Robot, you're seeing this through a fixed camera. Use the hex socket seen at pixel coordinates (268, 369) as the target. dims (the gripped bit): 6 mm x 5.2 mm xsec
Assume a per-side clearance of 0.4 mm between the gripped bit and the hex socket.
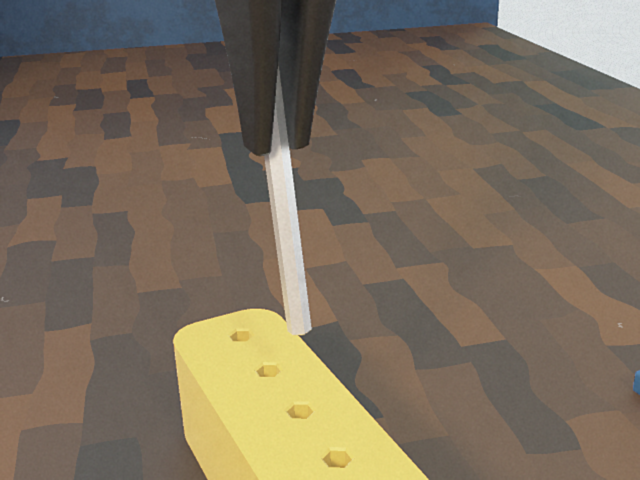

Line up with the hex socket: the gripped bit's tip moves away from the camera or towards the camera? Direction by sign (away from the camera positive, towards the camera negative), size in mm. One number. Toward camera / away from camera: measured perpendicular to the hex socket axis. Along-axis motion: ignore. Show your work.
Tip at (299, 331), hex socket at (268, 369)
Gap along the axis ≈ 18.8 mm
Pushed straight in, it lands at (302, 394)
Its miss has a component of 26.5 px towards the camera
Scale that way ≈ 2.22 px/mm
Offset = 26.5 / 2.22 = 11.9 mm
=> 11.9
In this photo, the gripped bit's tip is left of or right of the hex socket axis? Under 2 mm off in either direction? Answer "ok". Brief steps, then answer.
Tip at (299, 331), hex socket at (268, 369)
Gap along the axis ≈ 18.8 mm
Pushed straight in, it lands at (302, 394)
Its miss has a component of 32.6 px right
Scale that way ≈ 3.81 px/mm
Offset = 32.6 / 3.81 = 8.6 mm
=> Right
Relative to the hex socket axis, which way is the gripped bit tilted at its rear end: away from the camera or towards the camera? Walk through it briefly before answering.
If it were straight, the gripped bit would be seen about 58° from end-on
It's seen about 68° from end-on
Its rear end leans 68 - 58 = 10° away from the camera, so its tip points towards the camera
=> Away
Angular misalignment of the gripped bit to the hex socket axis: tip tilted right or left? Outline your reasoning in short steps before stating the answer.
Tip at (299, 331)
30 mm back along its center line: (284, 214)
If it were straight, that would be at (295, 220)
The difference has a component of 9.9 px left
At about 4.29 px/mm, that's 9.9 / 4.29 = 2.3 mm
Its rear end leans asin(2.3 / 30) = 4° that way, so its tip points right
=> Right
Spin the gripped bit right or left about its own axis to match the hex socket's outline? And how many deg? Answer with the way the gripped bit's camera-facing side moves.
Left, 1 degree
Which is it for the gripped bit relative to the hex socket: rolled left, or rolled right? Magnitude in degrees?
Right, 1 degree
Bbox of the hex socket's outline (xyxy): [256, 363, 280, 375]
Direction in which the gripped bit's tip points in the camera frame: [0.11, 0.95, 0.27]
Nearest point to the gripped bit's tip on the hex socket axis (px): (264, 309)
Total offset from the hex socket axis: 14.7 mm
